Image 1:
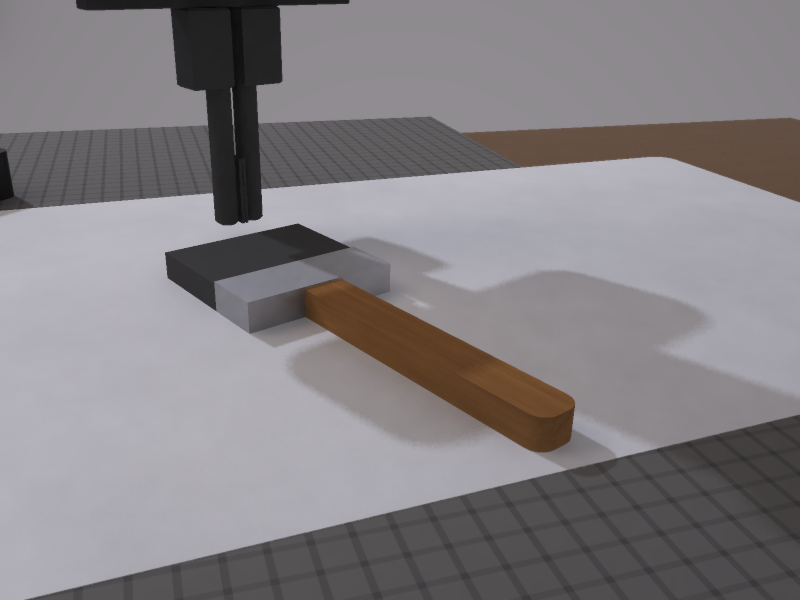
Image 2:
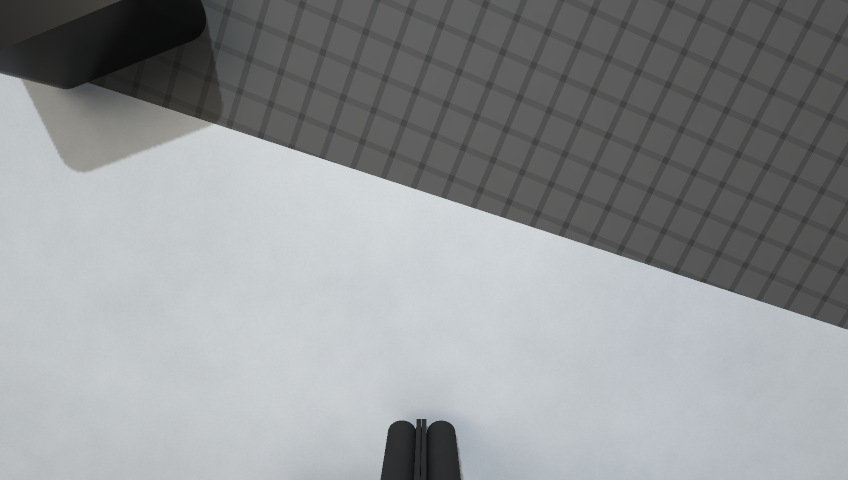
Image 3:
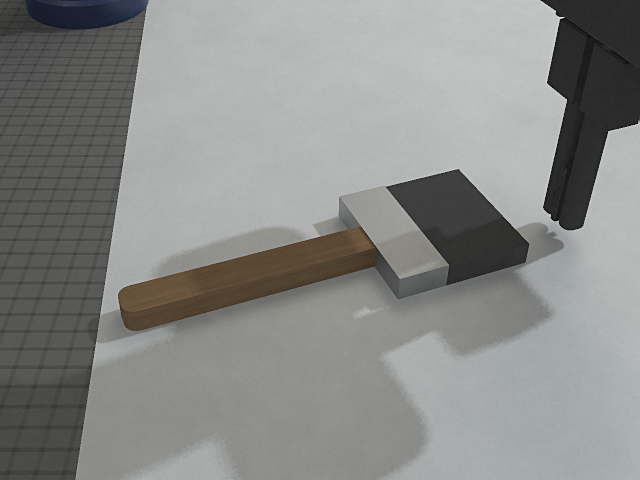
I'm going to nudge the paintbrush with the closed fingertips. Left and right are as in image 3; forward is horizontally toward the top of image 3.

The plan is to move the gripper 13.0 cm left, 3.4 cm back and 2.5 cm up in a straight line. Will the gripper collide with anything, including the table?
No
